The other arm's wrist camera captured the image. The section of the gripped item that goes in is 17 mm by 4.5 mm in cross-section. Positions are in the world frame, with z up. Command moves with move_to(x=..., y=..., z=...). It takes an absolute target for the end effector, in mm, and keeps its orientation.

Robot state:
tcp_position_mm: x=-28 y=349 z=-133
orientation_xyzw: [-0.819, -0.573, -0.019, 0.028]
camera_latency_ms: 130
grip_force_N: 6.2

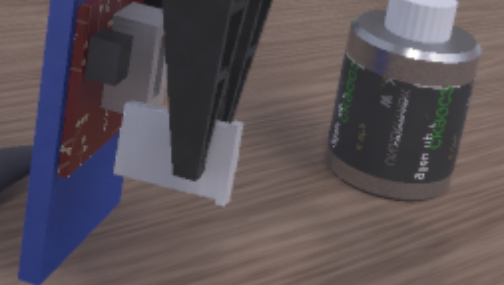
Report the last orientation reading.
[-0.819, -0.573, -0.019, 0.028]
